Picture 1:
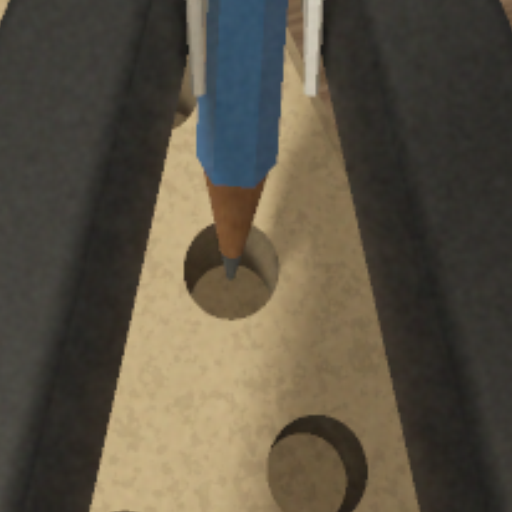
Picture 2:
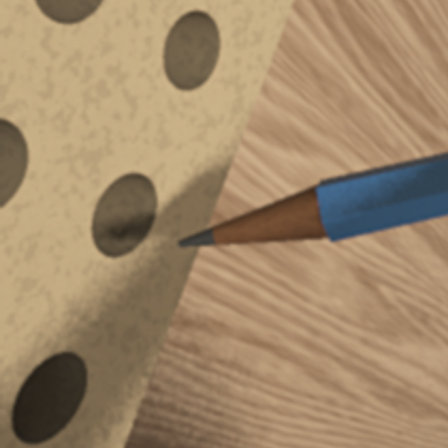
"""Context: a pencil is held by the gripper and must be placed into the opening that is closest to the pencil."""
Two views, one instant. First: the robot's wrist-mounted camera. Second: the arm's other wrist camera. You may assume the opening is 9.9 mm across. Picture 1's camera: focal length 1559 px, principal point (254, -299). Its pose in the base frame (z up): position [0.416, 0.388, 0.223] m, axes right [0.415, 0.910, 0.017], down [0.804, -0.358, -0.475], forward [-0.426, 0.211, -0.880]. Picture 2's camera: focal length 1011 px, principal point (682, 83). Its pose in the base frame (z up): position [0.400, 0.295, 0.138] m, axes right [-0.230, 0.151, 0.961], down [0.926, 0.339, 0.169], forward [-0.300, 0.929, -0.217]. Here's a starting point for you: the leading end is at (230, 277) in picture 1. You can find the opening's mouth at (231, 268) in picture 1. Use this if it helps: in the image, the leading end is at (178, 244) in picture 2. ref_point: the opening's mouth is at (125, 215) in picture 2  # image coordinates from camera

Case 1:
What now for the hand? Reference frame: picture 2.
Swing the pencil's tail end 27° down in the image and 17° closer to the camera, pivoting on its leading end. Move the pencil 2 mm up in the image and 1 mm farther from the camera. Then guide it straight in.
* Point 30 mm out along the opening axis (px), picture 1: (232, 215)
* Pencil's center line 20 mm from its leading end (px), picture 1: (238, 127)
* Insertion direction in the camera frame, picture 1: [-0.02, 0.47, 0.88]
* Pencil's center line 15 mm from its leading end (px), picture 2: (317, 212)
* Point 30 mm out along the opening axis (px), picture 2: (359, 269)
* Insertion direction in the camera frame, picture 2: [-0.96, -0.17, 0.22]
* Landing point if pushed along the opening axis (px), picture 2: (114, 228)
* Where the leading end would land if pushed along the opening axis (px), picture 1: (230, 289)

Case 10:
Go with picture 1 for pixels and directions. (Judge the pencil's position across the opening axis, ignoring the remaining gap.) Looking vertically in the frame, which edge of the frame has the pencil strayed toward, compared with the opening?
The bottom edge

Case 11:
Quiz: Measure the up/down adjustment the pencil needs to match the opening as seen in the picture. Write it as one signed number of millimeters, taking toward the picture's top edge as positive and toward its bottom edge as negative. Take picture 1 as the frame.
+2 mm
